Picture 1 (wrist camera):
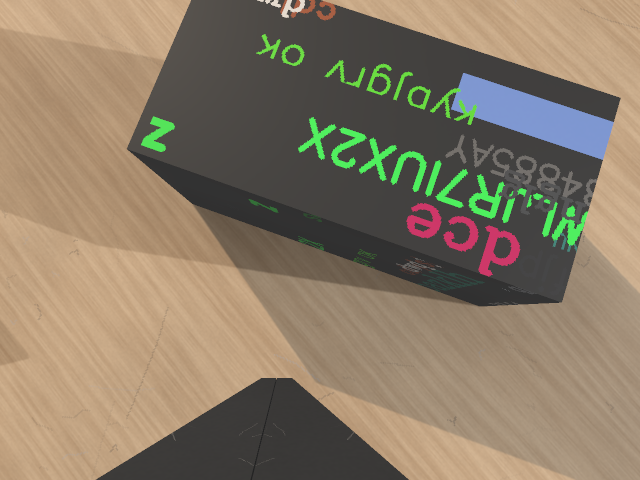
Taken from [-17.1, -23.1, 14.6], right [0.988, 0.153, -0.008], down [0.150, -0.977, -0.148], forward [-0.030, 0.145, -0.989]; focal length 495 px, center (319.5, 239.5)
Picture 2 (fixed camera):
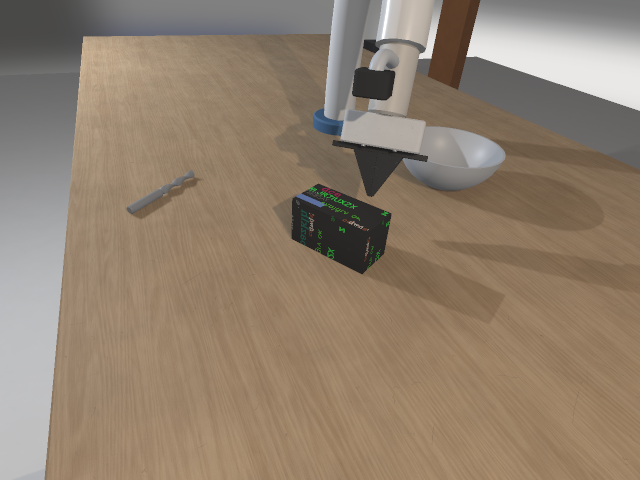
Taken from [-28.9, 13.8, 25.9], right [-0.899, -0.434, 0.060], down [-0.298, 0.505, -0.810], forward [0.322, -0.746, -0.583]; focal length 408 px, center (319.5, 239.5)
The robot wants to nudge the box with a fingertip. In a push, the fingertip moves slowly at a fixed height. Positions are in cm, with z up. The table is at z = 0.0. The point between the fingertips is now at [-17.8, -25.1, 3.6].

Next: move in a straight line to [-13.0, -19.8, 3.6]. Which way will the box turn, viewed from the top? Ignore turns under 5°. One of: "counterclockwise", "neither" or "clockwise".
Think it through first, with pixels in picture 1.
The push goes from [277, 398] to [525, 195].
In picture 1, it goes mostly right.
The center of mass is at [364, 161]. Projected to the push's height, it's at [368, 146].
The push's line passes below the center of mass.
Pushing right, below the center of mass, turns it counterclockwise.
Answer: counterclockwise

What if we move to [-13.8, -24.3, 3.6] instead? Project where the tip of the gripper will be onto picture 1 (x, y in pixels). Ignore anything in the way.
[468, 392]

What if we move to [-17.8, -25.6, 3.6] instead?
[273, 426]

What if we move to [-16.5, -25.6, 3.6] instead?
[336, 434]

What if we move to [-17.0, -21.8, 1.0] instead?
[335, 265]

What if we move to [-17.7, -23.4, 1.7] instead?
[300, 320]

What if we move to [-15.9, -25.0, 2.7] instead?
[365, 402]
